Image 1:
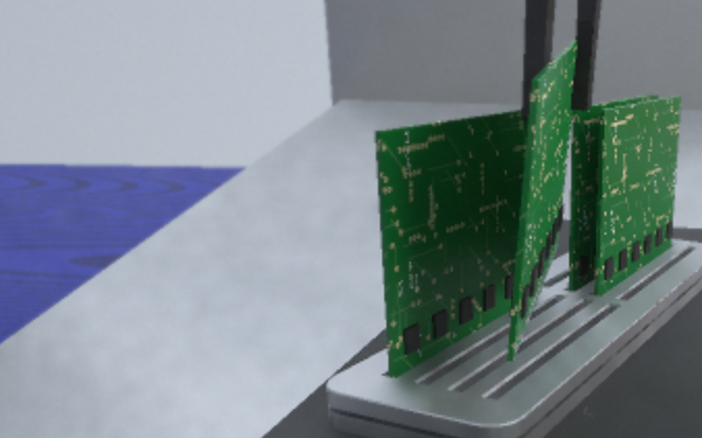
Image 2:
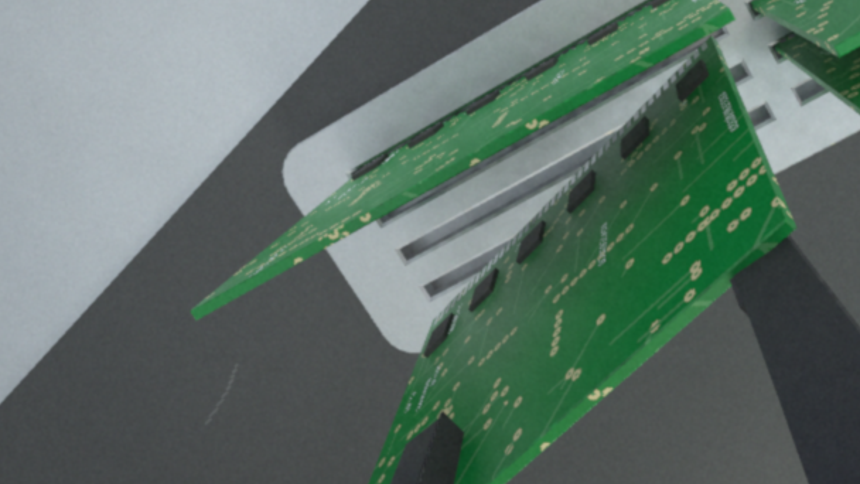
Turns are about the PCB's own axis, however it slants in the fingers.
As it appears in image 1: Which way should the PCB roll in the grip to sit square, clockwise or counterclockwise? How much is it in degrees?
Clockwise, 7.8 deg
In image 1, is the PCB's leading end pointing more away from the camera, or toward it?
Away
